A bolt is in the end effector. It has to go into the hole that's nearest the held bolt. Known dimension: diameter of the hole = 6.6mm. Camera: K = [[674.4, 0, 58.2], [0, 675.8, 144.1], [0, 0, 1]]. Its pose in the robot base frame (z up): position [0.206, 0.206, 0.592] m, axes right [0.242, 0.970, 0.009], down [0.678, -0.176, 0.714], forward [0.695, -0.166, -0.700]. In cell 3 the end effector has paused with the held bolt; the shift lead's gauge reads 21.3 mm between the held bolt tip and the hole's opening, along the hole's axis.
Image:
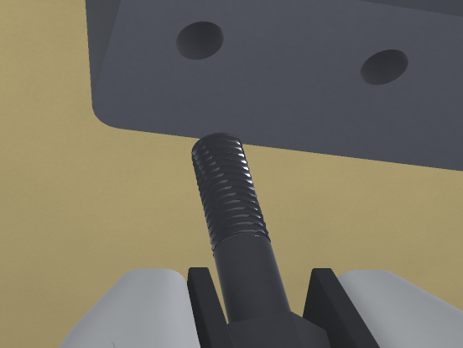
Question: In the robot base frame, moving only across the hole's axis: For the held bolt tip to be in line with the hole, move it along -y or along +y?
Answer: +y
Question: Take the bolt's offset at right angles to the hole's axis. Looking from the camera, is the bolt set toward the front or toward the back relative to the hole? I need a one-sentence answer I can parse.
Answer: It is set toward the front.
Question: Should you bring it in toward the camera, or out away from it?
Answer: Out away from it
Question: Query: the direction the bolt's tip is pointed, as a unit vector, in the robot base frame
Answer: [-0.01, -0.01, -1.00]
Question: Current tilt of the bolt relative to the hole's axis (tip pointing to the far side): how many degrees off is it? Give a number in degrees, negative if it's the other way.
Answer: -0.5
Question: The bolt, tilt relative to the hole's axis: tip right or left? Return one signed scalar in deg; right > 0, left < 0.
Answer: -0.8
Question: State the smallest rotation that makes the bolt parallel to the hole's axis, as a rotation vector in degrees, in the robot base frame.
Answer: [1, 0, 0]
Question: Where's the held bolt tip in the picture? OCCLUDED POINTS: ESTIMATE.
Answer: (216, 149)
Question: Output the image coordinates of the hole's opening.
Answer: (199, 41)
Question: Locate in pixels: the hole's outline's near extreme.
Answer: (195, 22)
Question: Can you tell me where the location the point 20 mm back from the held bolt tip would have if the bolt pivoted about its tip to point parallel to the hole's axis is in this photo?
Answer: (252, 299)
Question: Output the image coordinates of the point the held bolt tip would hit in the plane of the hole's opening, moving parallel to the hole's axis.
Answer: (189, 38)
